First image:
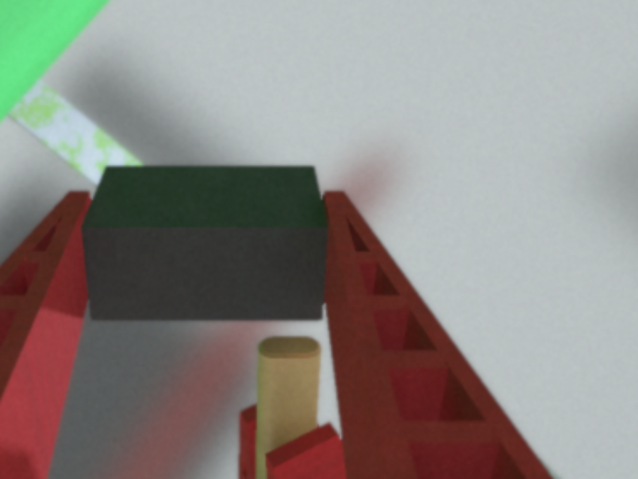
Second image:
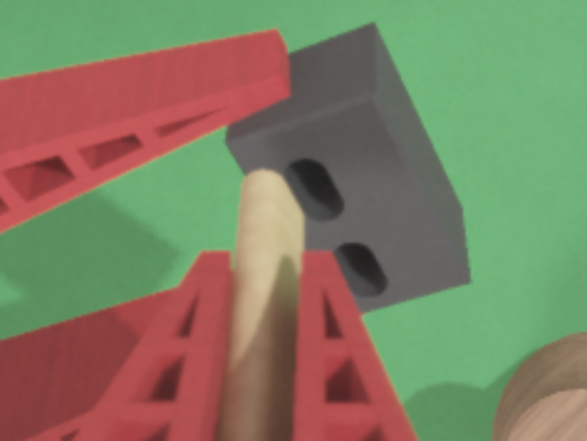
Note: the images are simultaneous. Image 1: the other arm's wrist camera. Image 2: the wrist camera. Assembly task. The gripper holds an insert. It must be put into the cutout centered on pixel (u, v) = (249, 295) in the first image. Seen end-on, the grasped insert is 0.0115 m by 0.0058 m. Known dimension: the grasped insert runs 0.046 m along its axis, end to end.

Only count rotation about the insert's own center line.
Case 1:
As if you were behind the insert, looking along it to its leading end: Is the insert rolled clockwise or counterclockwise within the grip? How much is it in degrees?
23° counterclockwise

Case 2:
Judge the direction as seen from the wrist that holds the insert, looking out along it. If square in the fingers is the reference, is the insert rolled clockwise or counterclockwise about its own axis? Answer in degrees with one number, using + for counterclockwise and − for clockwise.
23

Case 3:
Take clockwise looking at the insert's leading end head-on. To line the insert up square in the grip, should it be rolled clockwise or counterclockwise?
counterclockwise
